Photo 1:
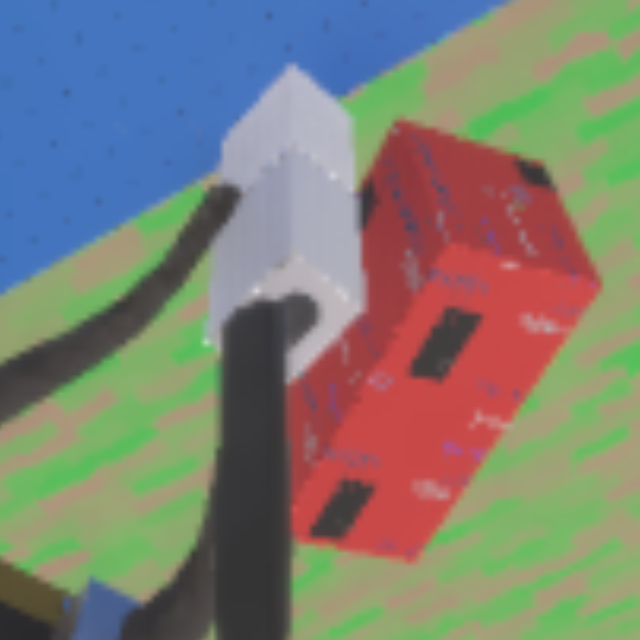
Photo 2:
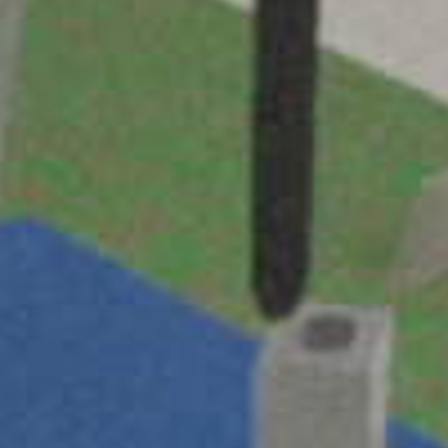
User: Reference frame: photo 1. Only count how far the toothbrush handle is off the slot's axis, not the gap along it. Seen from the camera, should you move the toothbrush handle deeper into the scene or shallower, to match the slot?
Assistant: Deeper

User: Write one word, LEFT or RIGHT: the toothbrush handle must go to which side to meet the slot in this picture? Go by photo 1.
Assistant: RIGHT

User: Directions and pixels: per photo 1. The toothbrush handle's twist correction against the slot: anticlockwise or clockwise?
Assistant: The twist correction is anticlockwise.

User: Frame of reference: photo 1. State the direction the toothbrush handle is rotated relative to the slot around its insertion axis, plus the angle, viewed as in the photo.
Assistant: clockwise, 20.6°
